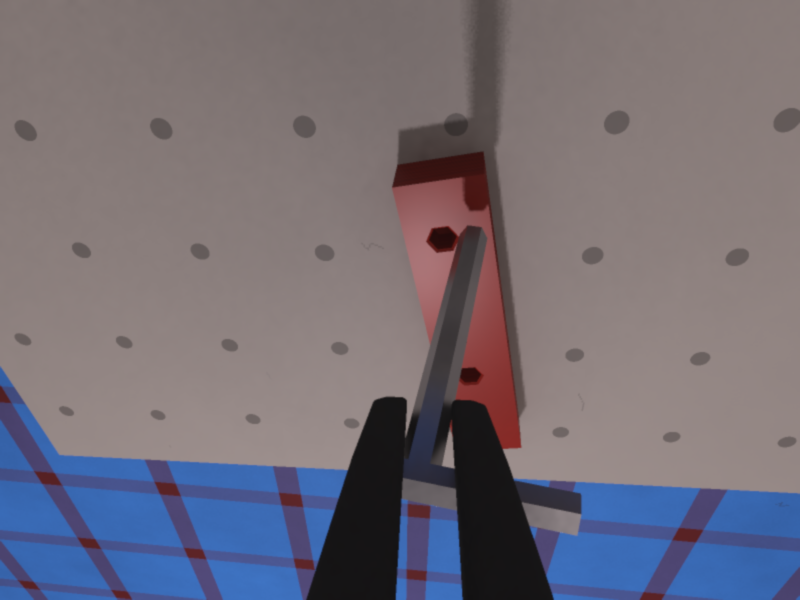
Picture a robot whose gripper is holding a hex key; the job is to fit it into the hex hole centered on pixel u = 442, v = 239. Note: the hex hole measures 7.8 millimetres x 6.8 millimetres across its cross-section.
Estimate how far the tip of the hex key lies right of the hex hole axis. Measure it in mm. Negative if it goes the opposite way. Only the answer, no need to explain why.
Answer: 8.1

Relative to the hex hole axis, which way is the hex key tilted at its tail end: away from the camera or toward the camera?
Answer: Away

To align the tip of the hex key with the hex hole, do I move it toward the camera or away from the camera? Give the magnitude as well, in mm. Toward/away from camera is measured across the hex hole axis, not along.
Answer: Away, 6.5 mm

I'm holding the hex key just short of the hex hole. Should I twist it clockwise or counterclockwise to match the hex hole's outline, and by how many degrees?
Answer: Counterclockwise, 13 degrees.

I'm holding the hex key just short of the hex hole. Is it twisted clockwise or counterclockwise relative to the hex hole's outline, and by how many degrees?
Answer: Clockwise, 13 degrees.

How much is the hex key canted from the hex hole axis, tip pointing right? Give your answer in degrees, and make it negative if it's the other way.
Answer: 7

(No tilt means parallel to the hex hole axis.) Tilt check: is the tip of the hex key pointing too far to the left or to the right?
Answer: right

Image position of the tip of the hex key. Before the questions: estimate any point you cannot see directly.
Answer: (473, 235)

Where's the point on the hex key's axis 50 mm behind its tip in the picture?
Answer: (440, 379)

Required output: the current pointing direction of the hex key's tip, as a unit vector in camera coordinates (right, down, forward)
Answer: [0.22, -0.63, 0.74]

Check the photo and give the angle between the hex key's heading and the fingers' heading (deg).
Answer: 21°

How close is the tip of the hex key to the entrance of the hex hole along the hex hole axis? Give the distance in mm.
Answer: 7.8 mm

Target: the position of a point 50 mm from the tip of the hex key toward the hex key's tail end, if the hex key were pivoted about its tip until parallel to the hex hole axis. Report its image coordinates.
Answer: (473, 377)

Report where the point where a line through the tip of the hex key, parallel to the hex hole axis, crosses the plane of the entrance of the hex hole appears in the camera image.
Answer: (473, 219)
